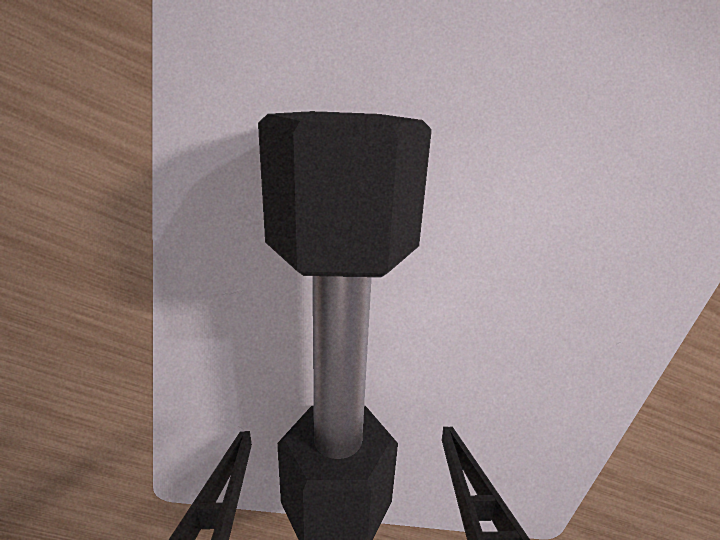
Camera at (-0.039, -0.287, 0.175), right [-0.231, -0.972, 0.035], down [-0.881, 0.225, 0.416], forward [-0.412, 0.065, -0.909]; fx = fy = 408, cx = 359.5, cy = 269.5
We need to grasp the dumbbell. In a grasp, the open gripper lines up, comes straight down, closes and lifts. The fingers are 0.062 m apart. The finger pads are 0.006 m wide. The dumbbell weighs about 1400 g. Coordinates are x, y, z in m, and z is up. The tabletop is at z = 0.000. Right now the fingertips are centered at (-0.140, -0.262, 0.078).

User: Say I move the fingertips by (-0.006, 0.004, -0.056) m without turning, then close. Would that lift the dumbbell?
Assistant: Yes

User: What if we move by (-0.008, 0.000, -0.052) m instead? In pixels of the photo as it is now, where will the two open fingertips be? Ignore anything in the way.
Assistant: (281, 358) and (419, 356)

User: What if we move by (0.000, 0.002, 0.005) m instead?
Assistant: (242, 453) and (441, 448)

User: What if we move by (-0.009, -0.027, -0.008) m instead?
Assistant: (340, 422) and (517, 418)
